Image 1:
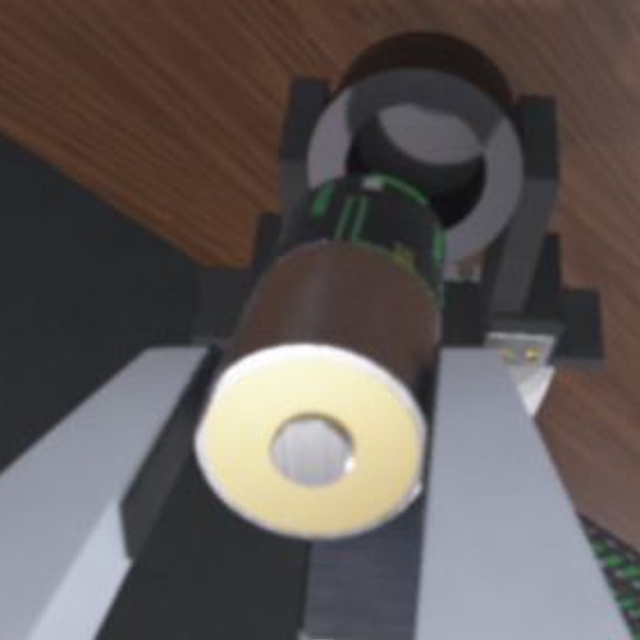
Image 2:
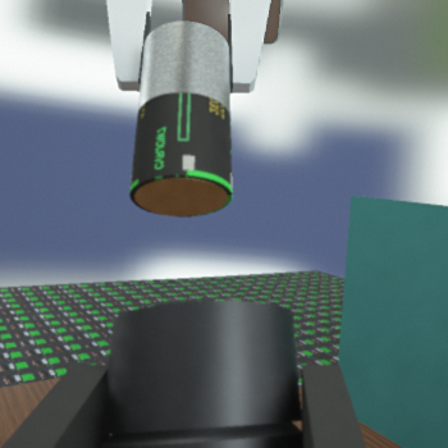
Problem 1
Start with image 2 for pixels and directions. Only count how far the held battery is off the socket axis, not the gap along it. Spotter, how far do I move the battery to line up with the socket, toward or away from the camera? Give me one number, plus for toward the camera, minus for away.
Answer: -1.2 mm
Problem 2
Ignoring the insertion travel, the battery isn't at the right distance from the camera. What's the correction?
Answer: Move it farther from the camera.
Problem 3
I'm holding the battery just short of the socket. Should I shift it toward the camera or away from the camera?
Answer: I should shift it away from the camera.
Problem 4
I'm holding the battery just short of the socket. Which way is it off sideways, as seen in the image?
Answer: Left.
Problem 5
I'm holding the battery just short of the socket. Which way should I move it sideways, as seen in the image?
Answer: Right.
